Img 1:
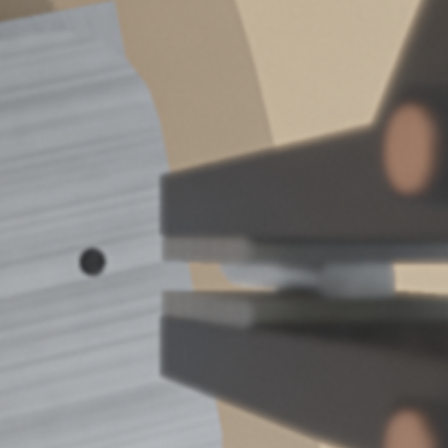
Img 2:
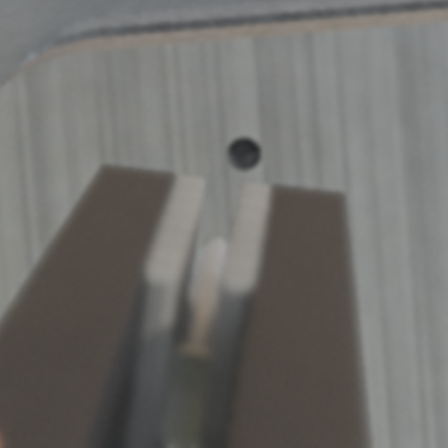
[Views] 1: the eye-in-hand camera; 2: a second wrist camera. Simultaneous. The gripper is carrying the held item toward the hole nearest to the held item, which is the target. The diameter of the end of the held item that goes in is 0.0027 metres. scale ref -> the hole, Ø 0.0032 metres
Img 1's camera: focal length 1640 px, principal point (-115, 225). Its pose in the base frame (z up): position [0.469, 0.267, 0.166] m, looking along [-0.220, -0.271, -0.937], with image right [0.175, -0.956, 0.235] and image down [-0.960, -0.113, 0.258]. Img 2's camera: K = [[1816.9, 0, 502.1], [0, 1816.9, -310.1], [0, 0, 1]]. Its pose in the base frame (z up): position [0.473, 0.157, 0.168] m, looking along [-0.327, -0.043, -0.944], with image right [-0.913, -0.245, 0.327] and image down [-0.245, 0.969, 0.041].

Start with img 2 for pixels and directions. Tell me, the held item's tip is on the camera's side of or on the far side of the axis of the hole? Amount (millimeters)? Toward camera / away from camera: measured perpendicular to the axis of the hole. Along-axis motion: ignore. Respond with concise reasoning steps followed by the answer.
Img 2: tip at (219, 240), hole at (244, 154)
Img 1: tip at (221, 268), hole at (92, 262)
Let g be the gap along the axis, d the offset away from img 2's camera, and s the offset to the right in img 2
s ≈ -0.4 mm
In img 2 it looks 6.5 mm out along the axis: 0.31 g + 0.95 d = 6.5
In img 1 it looks 11.7 mm out along the axis: 0.31 g - 0.95 d - 0.01 s = 11.7
Solving: g = 29.3 mm, d = -2.7 mm
=> Camera's side, 2.7 mm
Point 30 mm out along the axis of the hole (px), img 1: (196, 270)
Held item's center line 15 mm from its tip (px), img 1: (292, 275)
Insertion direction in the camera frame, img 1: [-0.19, 0.00, 0.98]
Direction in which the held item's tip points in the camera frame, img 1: [-0.19, -0.01, 0.98]
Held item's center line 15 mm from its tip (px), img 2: (202, 321)
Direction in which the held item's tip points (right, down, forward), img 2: [-0.08, -0.06, 0.99]
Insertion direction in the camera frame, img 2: [-0.07, -0.06, 1.00]
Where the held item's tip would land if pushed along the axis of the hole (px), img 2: (246, 124)
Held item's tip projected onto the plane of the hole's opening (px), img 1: (116, 260)

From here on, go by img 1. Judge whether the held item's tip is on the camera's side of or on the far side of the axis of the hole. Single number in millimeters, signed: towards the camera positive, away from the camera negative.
-2.7

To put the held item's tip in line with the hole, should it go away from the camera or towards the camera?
Towards
